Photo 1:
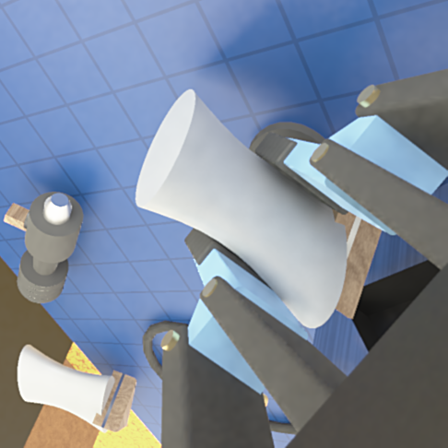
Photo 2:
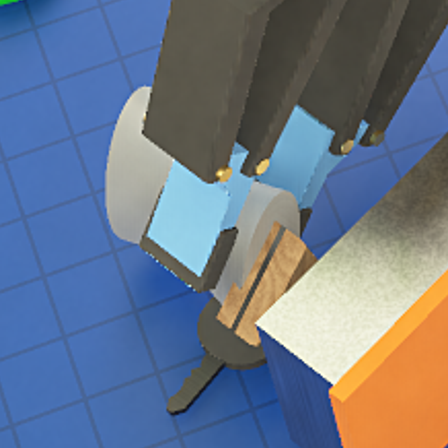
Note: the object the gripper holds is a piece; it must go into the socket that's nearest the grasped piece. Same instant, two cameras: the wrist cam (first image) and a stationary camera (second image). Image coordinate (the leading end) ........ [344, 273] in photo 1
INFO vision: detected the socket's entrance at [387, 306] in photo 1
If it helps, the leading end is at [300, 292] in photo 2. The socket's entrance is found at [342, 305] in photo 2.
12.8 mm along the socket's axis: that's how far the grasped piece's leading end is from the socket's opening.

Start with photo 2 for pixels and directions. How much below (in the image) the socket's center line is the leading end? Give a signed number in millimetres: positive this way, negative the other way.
4.0
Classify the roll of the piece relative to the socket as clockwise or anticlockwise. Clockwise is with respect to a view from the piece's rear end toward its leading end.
anticlockwise
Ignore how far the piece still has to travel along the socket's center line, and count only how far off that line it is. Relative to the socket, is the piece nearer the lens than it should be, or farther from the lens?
Farther
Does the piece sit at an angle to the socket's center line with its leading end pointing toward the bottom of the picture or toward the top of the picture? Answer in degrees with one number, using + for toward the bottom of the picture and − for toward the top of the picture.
0
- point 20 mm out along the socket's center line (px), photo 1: [331, 264]
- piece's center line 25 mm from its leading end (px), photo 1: [274, 221]
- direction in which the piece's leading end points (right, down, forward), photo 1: [0.81, 0.58, 0.11]
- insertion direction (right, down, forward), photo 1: [0.81, 0.58, 0.11]
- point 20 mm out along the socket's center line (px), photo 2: [287, 262]
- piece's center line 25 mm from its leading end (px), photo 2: [233, 240]
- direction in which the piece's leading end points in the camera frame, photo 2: [0.76, 0.56, -0.33]
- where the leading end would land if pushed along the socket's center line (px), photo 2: [336, 320]
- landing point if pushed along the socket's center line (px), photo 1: [379, 298]
